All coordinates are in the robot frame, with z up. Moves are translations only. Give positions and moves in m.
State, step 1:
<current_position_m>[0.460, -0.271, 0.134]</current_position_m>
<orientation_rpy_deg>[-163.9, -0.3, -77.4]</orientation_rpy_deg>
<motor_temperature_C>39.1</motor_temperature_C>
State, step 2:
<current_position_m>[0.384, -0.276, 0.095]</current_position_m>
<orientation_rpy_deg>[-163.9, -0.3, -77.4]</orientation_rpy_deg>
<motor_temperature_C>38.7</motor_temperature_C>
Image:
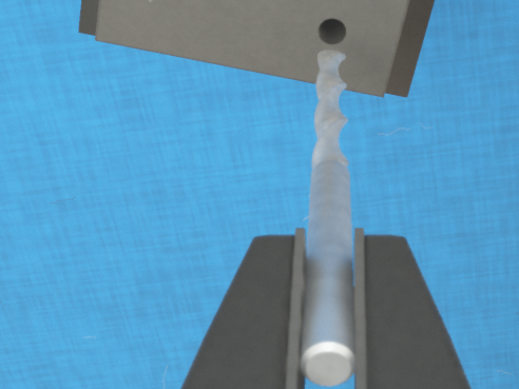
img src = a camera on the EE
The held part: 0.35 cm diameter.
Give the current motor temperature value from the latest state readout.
38.7 C
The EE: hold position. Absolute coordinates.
[0.384, -0.276, 0.095]
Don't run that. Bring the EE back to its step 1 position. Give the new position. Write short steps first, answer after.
Now at [0.384, -0.276, 0.095]
Move by [0.076, 0.005, 0.039]
x: 0.384 + 0.076 = 0.460
y: -0.276 + 0.005 = -0.271
z: 0.095 + 0.039 = 0.134
Answer: [0.460, -0.271, 0.134]
